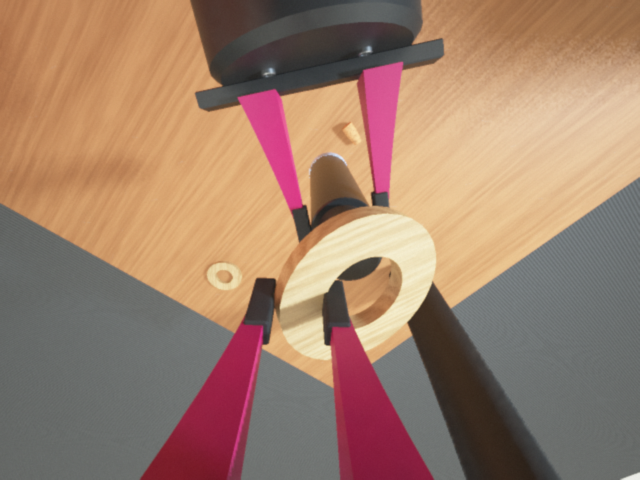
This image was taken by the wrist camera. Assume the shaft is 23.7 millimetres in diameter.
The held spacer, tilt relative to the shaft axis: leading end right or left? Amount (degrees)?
19° left
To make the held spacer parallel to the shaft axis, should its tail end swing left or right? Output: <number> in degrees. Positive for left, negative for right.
19
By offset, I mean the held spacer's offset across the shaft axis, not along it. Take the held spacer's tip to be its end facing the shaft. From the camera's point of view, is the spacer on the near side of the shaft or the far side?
The far side.
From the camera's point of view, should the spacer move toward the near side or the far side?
Toward the near side.
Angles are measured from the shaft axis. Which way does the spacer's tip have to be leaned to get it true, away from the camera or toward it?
Away
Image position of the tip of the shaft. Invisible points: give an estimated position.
(351, 257)
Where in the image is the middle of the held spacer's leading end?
(355, 283)
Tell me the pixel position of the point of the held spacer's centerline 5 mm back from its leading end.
(362, 292)
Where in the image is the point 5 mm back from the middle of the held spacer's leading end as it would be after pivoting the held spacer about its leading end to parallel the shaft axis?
(357, 293)
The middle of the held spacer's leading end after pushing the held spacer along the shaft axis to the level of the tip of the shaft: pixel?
(350, 265)
